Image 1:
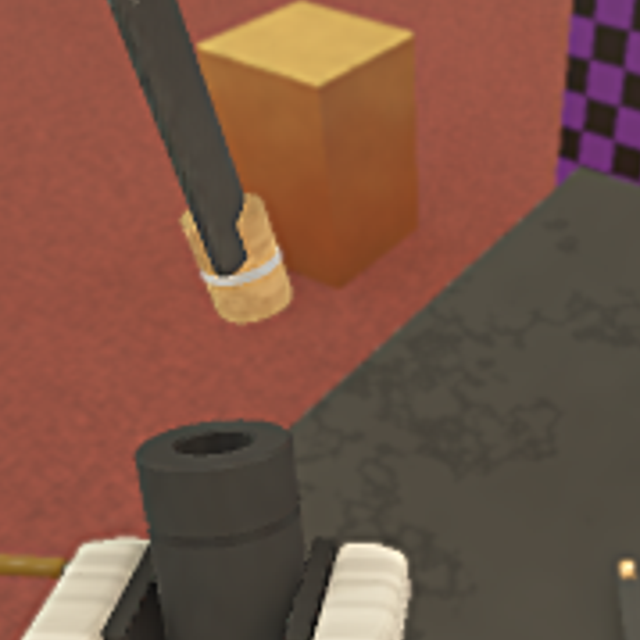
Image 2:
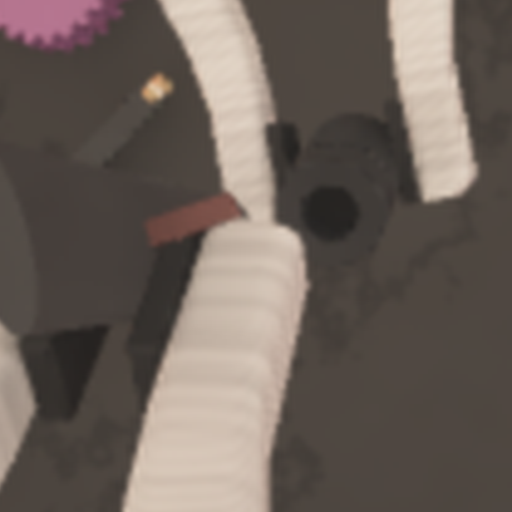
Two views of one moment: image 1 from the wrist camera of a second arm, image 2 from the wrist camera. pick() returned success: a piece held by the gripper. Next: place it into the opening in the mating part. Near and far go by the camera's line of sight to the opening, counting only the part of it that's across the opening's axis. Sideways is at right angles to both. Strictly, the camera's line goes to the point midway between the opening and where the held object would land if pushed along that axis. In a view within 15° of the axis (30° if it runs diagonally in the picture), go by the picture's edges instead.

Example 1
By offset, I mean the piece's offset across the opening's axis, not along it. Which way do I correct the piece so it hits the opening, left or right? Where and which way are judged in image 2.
right

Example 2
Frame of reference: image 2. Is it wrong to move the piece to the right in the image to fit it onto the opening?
No

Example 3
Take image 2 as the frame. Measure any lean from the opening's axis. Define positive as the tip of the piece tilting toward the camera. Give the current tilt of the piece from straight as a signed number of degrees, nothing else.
-20

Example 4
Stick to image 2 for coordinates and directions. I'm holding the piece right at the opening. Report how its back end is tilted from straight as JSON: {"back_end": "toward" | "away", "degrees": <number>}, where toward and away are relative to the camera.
{"back_end": "toward", "degrees": 20}
